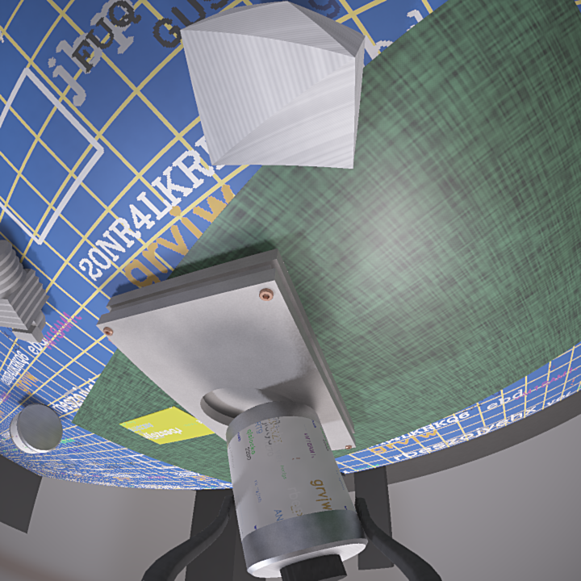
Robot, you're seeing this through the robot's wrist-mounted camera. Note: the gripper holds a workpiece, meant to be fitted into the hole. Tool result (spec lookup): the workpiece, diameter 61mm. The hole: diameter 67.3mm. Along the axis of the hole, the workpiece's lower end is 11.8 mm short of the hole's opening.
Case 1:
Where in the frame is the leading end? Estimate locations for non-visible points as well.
[272, 429]
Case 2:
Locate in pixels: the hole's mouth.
[250, 412]
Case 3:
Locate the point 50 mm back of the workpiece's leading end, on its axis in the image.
[290, 497]
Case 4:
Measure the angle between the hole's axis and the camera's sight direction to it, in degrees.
64.8 degrees
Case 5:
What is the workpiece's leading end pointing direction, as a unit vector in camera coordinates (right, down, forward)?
[-0.23, -0.48, 0.85]
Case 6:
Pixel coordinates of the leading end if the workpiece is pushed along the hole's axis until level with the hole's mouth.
[273, 413]
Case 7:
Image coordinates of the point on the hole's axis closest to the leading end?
[248, 428]
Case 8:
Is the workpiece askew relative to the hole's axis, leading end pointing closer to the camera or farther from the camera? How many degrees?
Farther, 14.3 degrees
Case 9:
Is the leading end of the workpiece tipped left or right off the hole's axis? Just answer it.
Left
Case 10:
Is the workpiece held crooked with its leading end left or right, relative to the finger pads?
Left
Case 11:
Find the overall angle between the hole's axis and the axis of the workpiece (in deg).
19.5 degrees
